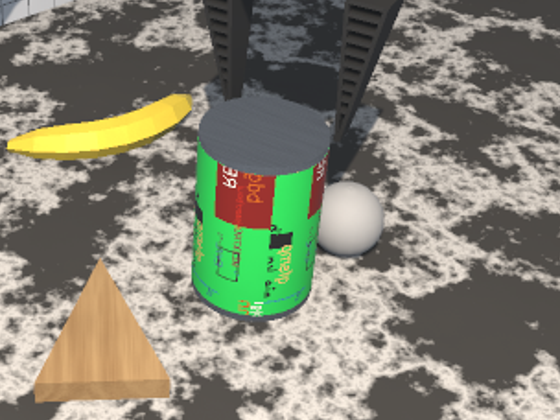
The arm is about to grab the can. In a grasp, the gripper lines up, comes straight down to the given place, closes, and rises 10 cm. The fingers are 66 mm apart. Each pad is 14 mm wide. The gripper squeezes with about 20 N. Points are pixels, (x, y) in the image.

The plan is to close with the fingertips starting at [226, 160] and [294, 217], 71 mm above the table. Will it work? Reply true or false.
false
